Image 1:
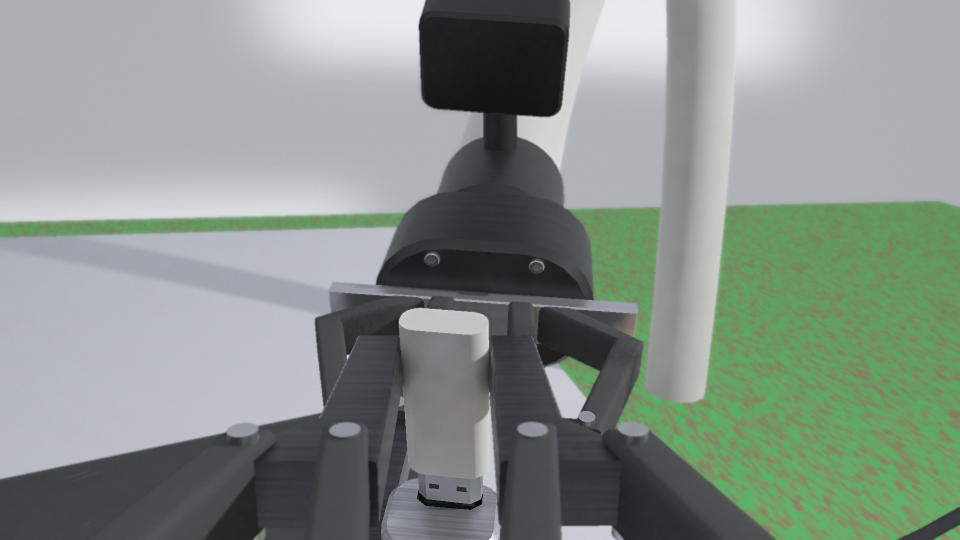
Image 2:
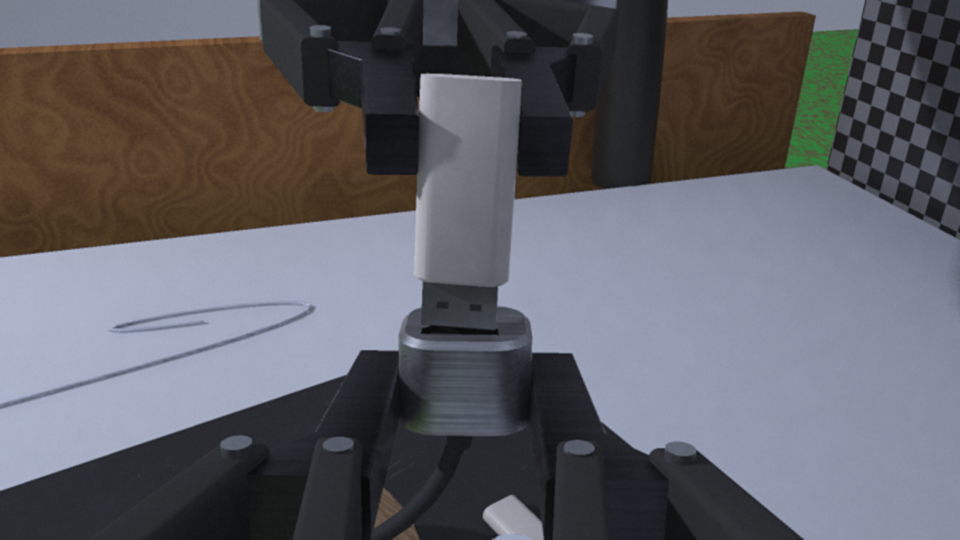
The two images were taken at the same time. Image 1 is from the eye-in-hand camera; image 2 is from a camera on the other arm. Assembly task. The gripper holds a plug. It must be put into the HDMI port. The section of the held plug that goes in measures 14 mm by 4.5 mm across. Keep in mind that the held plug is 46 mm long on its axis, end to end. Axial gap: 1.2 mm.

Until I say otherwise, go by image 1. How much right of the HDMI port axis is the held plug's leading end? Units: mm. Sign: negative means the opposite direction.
0.2
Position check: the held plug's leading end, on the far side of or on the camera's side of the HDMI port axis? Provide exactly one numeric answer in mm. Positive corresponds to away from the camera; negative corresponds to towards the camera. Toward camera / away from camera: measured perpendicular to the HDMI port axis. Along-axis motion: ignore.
0.1
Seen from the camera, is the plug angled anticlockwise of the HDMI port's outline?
No
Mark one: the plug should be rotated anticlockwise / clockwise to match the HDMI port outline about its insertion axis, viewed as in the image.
anticlockwise
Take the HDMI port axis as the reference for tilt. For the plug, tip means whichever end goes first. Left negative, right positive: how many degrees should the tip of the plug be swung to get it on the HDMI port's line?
-2°
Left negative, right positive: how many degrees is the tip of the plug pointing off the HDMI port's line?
2°
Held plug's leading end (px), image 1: [450, 495]
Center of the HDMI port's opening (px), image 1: [449, 499]
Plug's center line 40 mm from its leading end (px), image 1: [444, 345]
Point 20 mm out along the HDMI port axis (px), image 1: [450, 429]
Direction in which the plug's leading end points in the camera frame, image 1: [0.01, 0.88, 0.48]
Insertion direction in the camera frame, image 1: [-0.03, 0.88, 0.48]
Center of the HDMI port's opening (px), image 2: [460, 329]
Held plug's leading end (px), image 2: [459, 323]
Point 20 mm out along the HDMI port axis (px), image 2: [460, 227]
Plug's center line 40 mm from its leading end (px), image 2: [469, 110]
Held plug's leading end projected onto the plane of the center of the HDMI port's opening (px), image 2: [459, 329]
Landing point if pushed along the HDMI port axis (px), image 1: [450, 499]
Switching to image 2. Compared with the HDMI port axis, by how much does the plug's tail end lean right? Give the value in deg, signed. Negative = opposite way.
2
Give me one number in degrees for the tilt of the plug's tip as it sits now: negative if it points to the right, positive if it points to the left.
+2°
